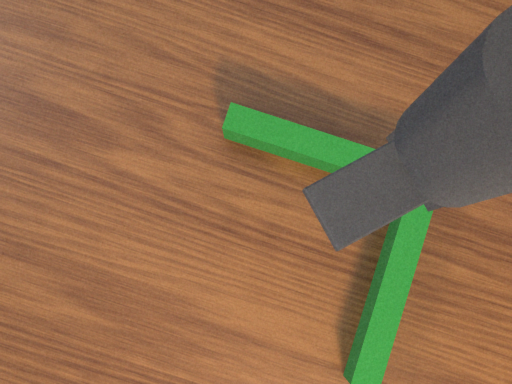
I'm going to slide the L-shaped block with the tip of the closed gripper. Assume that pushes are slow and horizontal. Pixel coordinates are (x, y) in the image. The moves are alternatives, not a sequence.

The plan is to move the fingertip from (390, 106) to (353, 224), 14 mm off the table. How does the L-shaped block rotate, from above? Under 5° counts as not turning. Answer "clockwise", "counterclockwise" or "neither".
neither

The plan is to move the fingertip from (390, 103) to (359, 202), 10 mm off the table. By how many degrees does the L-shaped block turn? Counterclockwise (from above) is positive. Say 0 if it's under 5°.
0

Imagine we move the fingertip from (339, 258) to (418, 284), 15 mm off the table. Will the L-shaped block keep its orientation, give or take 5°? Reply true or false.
false
